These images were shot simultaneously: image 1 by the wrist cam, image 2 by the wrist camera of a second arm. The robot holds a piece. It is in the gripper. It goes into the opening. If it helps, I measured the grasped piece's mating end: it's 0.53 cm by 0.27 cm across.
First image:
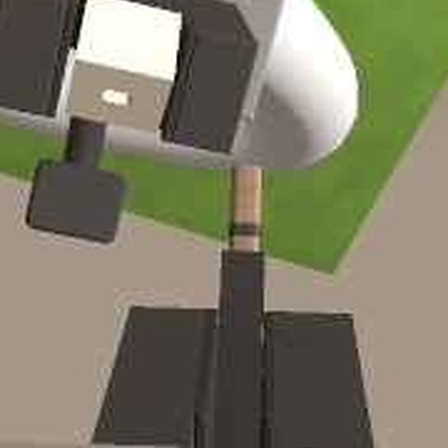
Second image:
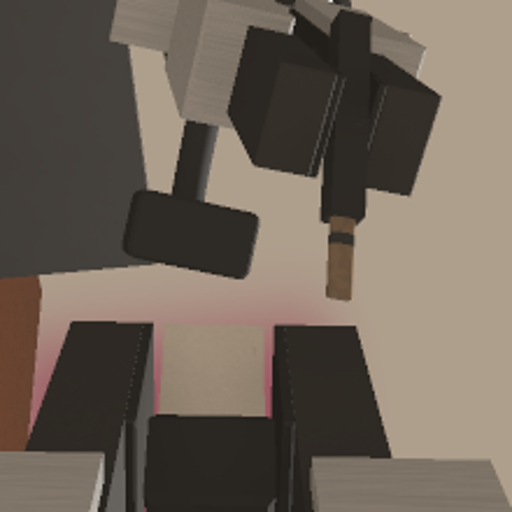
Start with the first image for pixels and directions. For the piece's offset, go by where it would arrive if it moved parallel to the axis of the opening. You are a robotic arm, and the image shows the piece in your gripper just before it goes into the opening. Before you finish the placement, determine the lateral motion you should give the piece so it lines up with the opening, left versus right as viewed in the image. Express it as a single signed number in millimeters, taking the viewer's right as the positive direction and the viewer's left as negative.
-24 mm

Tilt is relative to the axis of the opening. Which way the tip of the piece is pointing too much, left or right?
It points too much to the left.

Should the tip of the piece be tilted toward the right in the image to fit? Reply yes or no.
yes

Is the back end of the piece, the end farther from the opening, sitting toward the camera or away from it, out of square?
Away from it
